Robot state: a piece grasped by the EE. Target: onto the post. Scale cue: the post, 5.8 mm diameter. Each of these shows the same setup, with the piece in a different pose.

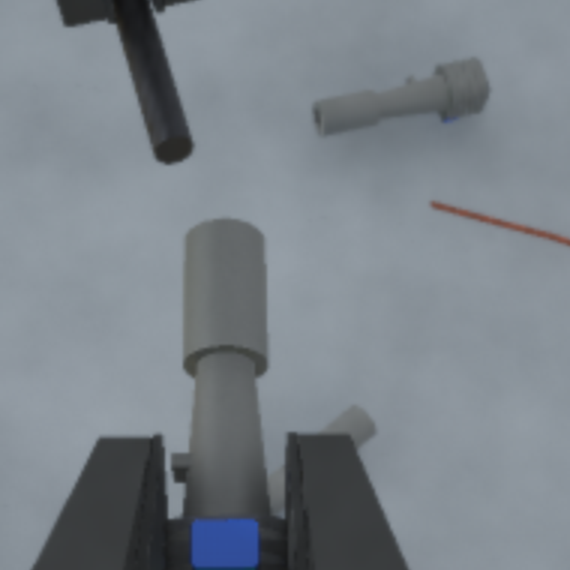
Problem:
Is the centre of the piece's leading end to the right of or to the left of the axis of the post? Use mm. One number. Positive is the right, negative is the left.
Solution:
3.0
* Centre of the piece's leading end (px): [224, 240]
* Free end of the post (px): [174, 150]
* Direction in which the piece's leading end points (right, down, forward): [-0.01, -0.94, 0.34]

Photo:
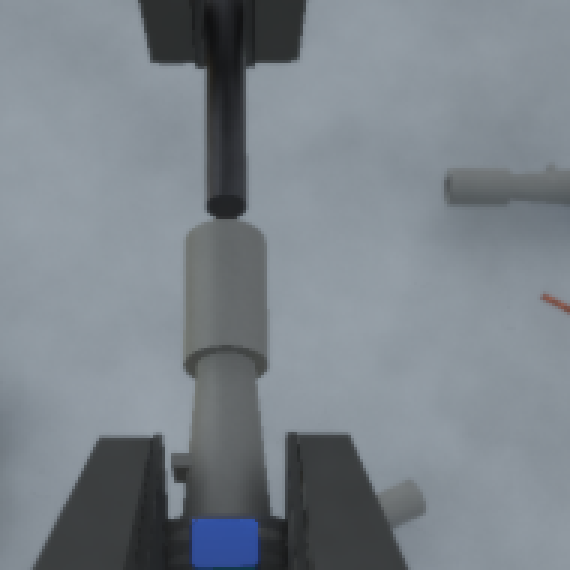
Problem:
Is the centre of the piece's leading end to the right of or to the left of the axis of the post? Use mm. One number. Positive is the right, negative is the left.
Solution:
-0.1
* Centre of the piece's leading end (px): [225, 241]
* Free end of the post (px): [226, 207]
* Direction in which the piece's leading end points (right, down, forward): [-0.01, -0.94, 0.34]
